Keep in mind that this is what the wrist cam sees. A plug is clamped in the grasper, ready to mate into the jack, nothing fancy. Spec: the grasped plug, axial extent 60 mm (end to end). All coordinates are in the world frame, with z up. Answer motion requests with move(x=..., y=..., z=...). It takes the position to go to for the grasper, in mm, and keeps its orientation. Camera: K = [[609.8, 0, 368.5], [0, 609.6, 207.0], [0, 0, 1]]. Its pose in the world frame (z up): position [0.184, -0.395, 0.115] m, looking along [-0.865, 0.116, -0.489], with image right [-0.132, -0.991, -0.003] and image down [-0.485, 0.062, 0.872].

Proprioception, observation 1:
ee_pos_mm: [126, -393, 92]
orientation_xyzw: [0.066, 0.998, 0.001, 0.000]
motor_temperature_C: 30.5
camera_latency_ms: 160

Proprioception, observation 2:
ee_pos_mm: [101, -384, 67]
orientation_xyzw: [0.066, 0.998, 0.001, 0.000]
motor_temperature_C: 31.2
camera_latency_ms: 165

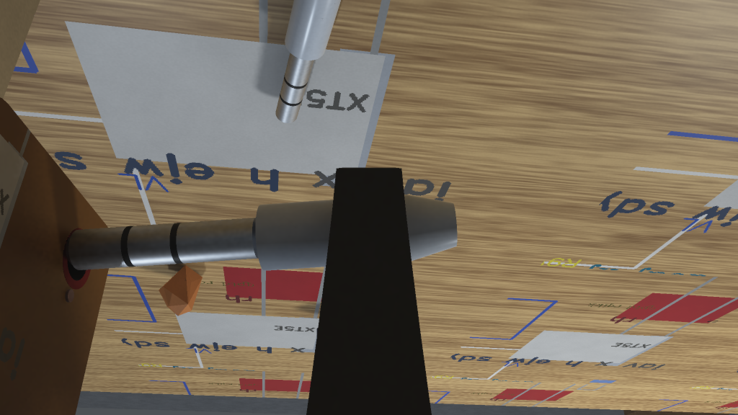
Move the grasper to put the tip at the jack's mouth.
move(x=98, y=-383, z=67)
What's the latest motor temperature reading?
31.2 C
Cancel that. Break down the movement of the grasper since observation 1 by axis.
[-25, 9, -25]
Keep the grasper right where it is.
move(x=101, y=-384, z=67)
